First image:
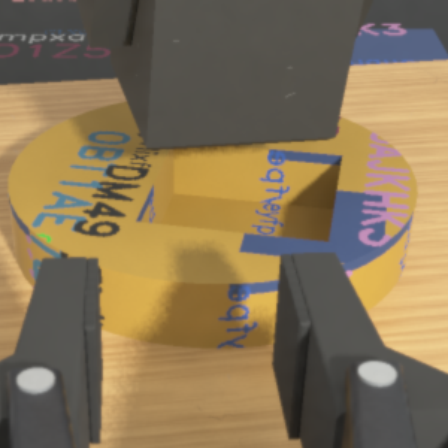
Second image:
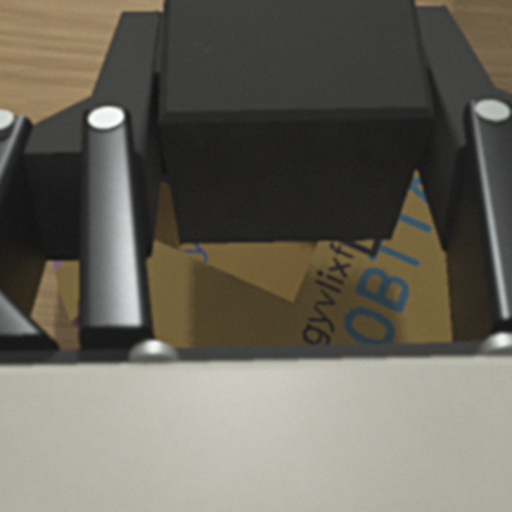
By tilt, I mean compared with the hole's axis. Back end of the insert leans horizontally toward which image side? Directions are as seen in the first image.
Right

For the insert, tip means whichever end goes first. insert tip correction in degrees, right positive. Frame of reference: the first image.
4

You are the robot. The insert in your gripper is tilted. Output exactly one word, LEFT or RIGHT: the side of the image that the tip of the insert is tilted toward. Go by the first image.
LEFT

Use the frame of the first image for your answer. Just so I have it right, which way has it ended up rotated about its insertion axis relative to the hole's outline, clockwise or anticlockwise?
Anticlockwise

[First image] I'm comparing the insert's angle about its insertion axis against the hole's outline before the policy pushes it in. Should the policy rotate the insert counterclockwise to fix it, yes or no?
No.

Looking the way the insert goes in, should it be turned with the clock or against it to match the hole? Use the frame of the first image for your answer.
With it

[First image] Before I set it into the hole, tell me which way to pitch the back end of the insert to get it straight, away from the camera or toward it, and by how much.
Away from the camera by 3°

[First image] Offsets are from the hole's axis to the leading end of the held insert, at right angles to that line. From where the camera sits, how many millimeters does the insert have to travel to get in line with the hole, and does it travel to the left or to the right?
7.1 mm, to the right

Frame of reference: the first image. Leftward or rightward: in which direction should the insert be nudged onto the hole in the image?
Rightward

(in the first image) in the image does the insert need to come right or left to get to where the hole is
right
